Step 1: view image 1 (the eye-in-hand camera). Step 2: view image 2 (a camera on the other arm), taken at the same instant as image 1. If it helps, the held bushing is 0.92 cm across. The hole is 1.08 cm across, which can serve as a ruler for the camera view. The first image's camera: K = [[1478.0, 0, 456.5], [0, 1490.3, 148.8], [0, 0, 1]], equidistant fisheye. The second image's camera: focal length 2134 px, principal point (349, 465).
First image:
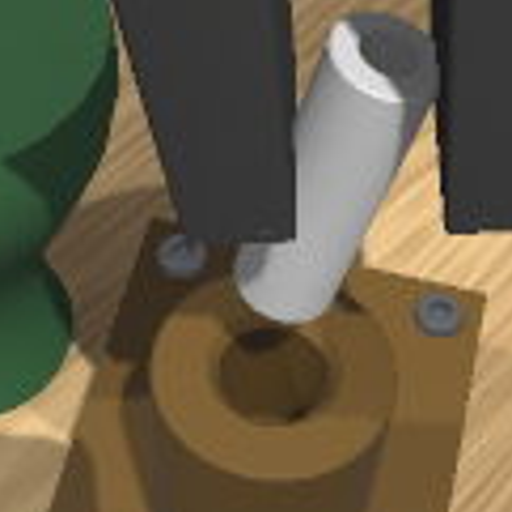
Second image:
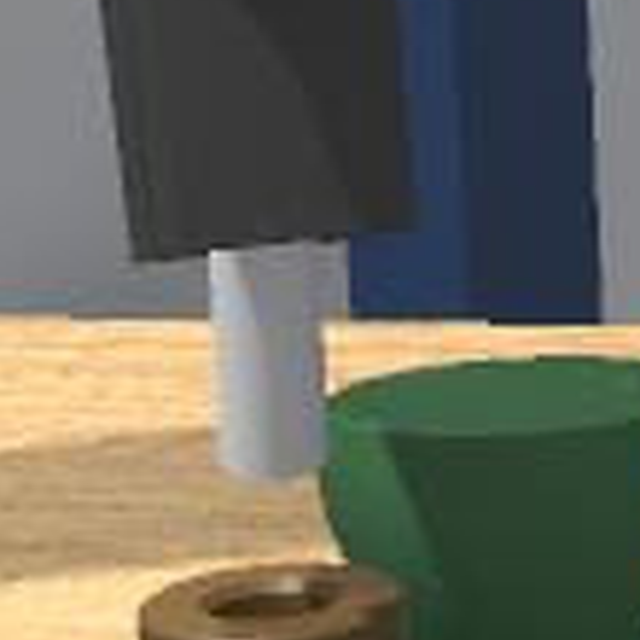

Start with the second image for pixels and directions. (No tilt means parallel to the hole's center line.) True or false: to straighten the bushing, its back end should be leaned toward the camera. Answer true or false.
false

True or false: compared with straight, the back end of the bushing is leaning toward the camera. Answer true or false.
true

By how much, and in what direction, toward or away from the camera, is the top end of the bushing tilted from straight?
11° toward the camera

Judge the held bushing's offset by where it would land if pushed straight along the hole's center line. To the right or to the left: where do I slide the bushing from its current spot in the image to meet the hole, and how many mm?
To the left, 1.4 mm
